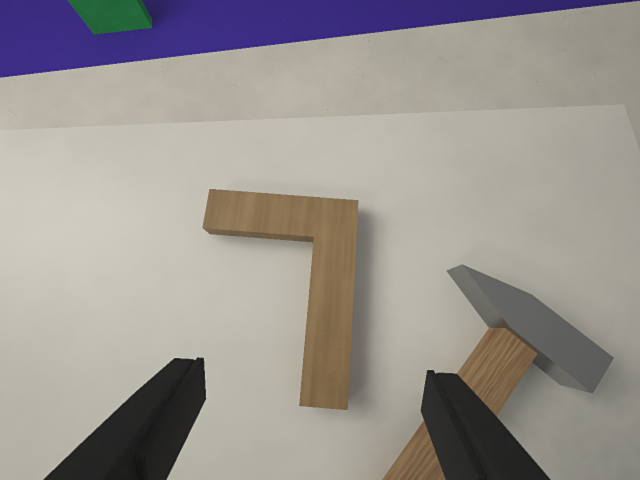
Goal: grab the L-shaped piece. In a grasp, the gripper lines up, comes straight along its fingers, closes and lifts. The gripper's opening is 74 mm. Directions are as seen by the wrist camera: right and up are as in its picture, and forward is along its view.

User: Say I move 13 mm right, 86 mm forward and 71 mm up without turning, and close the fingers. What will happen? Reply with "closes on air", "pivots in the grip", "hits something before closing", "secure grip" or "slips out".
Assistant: closes on air
